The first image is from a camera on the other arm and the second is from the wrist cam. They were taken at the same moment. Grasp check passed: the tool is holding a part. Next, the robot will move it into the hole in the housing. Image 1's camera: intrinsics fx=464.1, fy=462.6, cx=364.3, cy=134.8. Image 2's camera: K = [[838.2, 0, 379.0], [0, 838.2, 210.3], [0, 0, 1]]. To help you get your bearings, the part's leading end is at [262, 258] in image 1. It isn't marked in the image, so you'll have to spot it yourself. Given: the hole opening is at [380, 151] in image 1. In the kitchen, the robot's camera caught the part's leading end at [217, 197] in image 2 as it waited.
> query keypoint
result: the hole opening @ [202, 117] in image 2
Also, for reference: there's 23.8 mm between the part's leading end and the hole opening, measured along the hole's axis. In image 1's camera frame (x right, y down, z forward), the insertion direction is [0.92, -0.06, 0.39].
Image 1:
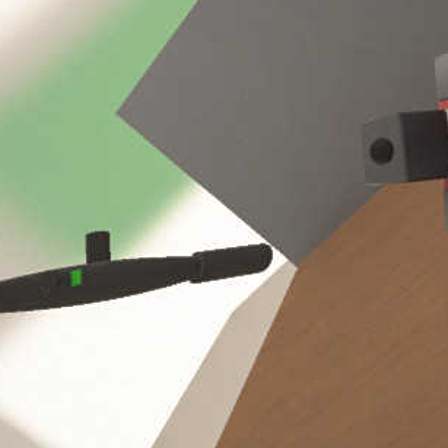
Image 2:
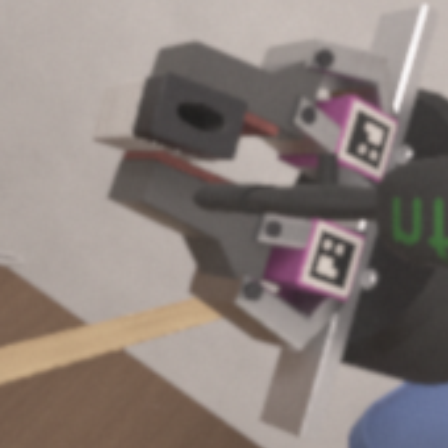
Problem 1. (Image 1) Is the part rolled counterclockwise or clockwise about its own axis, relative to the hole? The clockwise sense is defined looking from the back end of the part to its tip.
counterclockwise

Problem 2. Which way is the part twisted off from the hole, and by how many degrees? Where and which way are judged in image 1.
Counterclockwise, 17°

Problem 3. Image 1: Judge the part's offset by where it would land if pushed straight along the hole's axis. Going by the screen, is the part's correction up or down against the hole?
The correction is up on the screen.

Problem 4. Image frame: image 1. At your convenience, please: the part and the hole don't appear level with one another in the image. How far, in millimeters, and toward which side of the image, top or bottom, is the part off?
Toward the bottom, 17.3 mm

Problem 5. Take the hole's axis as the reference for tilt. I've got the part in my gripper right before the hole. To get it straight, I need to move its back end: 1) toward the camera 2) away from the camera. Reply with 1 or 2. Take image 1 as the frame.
2

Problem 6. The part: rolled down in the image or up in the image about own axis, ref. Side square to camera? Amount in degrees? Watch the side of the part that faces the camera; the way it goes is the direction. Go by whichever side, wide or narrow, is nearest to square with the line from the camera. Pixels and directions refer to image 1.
up, 9°

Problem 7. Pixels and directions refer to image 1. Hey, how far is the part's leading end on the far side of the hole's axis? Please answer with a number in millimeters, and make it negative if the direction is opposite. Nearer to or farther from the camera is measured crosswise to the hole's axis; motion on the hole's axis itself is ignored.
5.5

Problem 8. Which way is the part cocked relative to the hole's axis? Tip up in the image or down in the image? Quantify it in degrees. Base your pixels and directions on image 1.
down, 2°
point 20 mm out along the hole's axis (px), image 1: [280, 159]
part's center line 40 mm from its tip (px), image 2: [400, 206]
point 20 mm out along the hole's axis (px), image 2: [252, 110]
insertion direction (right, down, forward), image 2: [-0.63, -0.03, 0.78]
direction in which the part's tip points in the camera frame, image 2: [-0.78, -0.04, 0.63]
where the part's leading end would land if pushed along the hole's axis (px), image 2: [158, 195]
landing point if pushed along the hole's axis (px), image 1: [380, 239]

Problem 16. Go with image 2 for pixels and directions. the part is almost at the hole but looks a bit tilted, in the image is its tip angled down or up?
its tip is angled up.

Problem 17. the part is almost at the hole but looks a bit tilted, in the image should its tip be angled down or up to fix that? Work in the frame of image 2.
its tip should be angled down.

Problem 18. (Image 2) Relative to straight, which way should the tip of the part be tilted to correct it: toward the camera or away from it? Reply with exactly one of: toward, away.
away

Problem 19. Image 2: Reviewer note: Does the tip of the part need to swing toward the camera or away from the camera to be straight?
The tip needs to swing 12° away from the camera.
